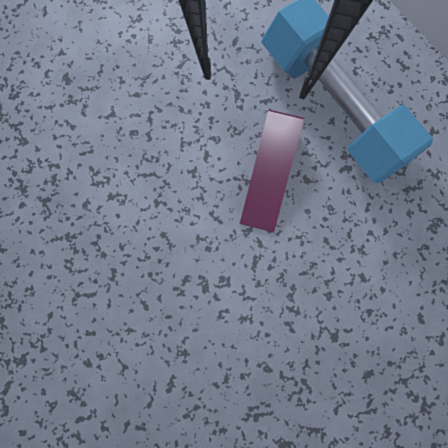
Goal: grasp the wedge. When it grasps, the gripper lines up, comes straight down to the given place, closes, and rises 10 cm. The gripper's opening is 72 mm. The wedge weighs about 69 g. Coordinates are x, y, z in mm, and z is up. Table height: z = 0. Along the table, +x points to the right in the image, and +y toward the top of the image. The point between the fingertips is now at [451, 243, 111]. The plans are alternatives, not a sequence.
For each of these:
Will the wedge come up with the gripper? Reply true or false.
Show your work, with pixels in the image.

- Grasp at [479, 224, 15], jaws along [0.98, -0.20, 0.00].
Open fingertips: [240, 149] and [310, 162]
Their height above the table: 15 mm
Way in: clear.
The fingers overlap it by 10 mm from their tips.
Width at the pads: 35 mm
Once gripped, the pads press on it head-on.
Weight: about 69 g
Center of mass: [274, 159], 3 mm horizontally from the middle of where it's gripped
The pads can hold that.
Answer: true

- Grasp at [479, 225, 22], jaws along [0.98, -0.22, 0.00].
Open fingertips: [241, 144] and [312, 158]
Their height above the table: 22 mm
Way in: clear.
The fingers overlap it by 3 mm from their tips.
Width at the pads: 35 mm
Once gripped, the pads press on it head-on.
Weight: about 69 g
Center of mass: [274, 159], 5 mm horizontally from the middle of where it's gripped
The pads can hold that.
Answer: true

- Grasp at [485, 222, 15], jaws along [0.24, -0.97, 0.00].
Open fingertips: [272, 125] and [291, 190]
Their height above the table: 15 mm
Way in: a finger hits the wedge at [275, 113].
Answer: false

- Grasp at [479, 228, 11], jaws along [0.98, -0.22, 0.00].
Open fingertips: [240, 146] and [309, 160]
Their height above the table: 11 mm
Way in: clear.
The fingers overlap it by 15 mm from their tips.
Width at the pads: 35 mm
Once gripped, the pads press on it head-on.
Weight: about 69 g
Center of mass: [274, 159], 7 mm horizontally from the middle of where it's gripped
The pads can hold that.
Answer: true

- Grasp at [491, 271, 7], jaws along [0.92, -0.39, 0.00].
Open fingertips: [253, 104] and [317, 128]
Their height above the table: 7 mm
Way in: clear.
Between the pads: nothing. They close 6 mm to the side of it.
Answer: false

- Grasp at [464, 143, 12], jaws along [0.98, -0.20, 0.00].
Open fingertips: [225, 227] and [298, 241]
Their height above the table: 12 mm
Way in: clear.
Between the pads: nothing. They close 38 mm to the side of it.
Answer: false
